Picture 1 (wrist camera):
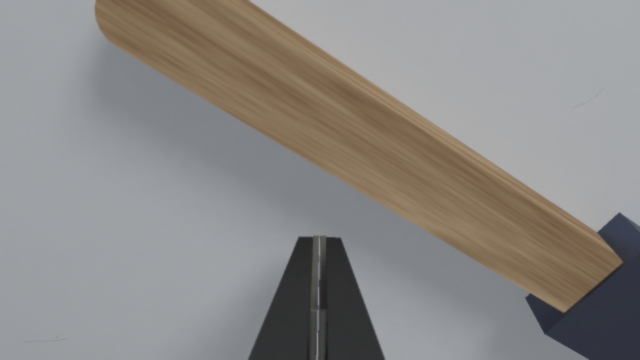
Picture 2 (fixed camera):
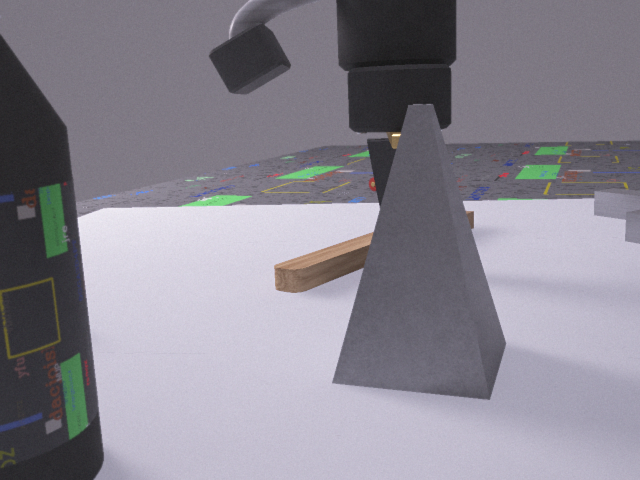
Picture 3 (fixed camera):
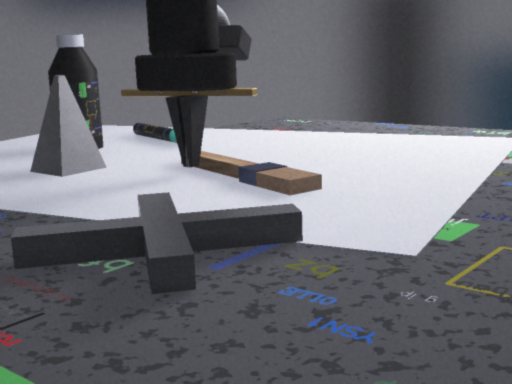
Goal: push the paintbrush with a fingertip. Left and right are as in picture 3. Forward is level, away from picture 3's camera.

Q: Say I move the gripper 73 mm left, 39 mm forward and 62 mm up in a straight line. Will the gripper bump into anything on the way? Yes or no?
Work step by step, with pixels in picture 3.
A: Path of the gripper's tip: (191, 166) to (112, 96)
Height above the table: 8 mm to 70 mm
Nothing is in the way.
Answer: No
